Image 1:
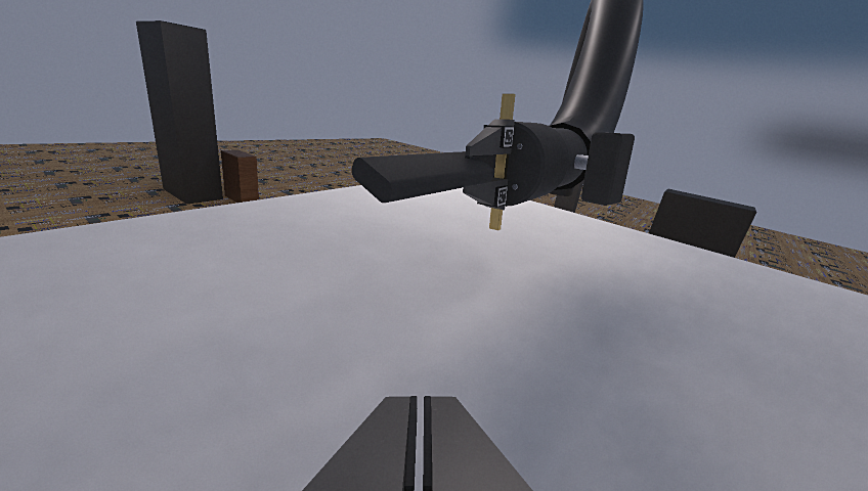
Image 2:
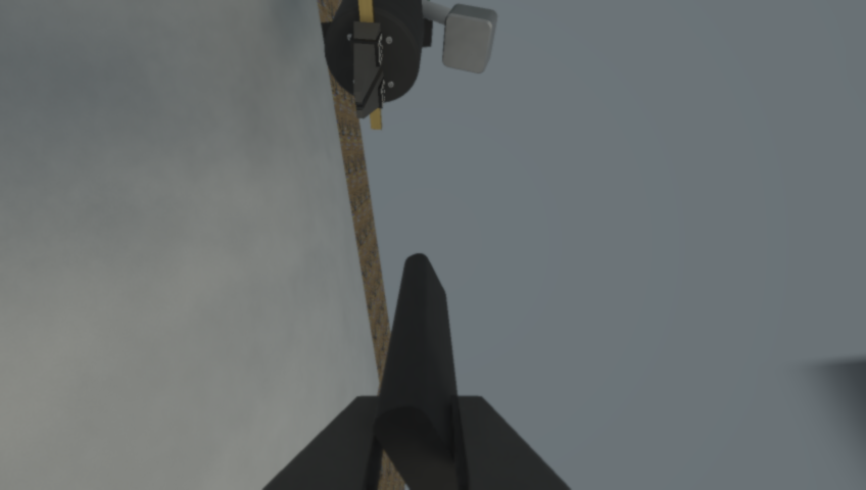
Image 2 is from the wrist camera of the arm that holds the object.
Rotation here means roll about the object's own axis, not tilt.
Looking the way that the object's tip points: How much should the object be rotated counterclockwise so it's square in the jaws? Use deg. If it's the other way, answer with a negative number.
-26.0
